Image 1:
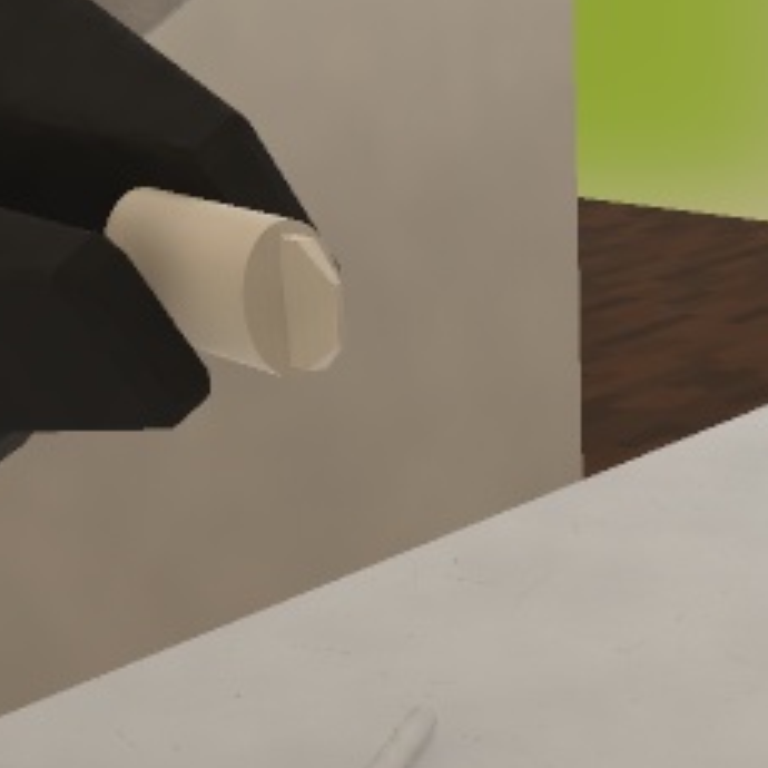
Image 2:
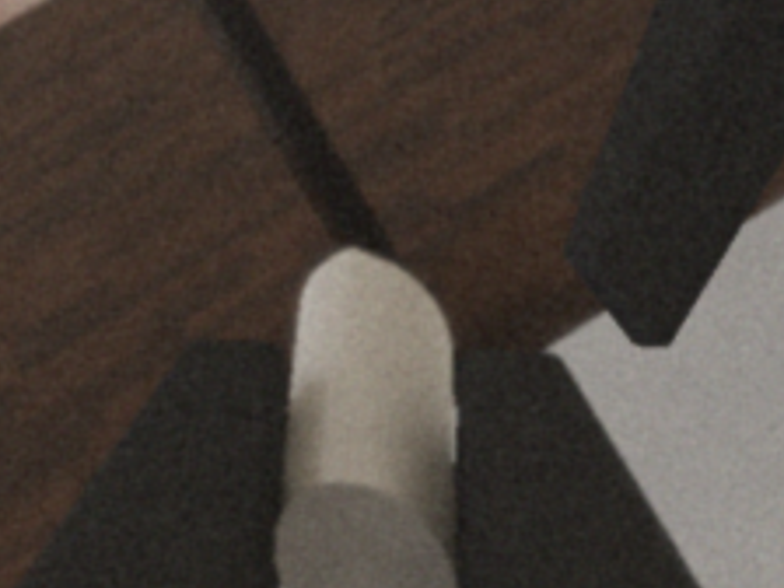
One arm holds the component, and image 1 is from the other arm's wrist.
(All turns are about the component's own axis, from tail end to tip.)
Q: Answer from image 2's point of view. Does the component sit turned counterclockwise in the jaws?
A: Yes
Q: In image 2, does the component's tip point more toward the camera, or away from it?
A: Away
